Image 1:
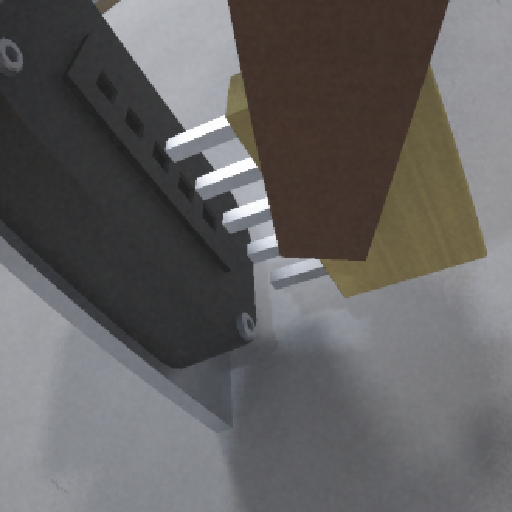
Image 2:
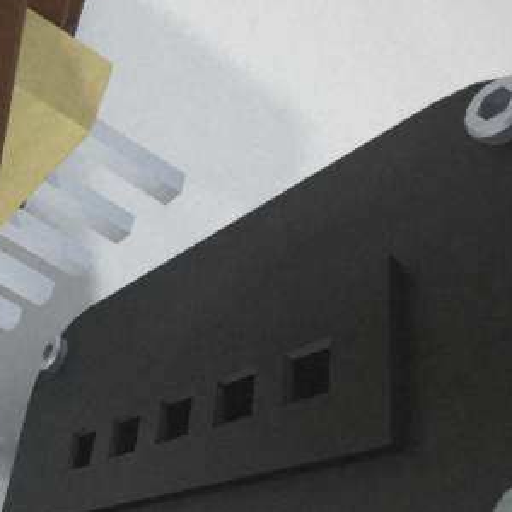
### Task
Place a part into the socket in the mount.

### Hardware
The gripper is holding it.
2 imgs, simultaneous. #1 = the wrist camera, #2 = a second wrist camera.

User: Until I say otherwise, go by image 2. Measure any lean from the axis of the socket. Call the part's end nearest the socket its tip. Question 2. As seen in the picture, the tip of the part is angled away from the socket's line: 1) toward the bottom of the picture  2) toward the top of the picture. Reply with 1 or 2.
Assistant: 1
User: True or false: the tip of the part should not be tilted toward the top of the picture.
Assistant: False
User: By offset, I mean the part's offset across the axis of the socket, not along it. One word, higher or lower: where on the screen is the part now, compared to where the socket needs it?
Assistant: higher
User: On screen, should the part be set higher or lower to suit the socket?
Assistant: lower
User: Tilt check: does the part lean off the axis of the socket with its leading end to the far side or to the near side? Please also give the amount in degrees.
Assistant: Near side, 5°
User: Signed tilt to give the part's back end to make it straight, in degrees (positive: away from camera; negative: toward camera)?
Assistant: -5°
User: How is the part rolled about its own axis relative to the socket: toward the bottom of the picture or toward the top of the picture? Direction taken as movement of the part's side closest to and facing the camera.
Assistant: Up
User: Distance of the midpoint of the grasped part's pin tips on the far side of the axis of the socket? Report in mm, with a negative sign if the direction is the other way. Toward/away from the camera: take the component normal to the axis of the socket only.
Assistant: 14.4
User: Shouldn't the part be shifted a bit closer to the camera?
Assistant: Yes
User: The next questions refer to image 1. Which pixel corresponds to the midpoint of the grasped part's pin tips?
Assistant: x=227, y=223
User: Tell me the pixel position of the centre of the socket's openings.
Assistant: x=161, y=157
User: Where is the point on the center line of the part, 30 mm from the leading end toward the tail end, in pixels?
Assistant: x=415, y=160
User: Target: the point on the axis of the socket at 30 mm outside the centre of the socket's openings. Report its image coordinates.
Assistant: x=318, y=79
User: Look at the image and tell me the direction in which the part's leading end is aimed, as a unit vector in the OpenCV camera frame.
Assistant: [-0.93, 0.29, 0.22]
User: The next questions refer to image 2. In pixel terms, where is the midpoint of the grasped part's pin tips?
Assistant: x=83, y=264
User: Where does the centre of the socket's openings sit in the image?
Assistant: x=174, y=416
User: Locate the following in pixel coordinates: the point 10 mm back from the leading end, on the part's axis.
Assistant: x=5, y=218
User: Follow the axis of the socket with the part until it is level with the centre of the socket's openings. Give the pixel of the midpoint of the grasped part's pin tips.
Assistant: x=152, y=300
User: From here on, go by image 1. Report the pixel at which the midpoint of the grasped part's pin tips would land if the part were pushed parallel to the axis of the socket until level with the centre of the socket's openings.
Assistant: x=177, y=246
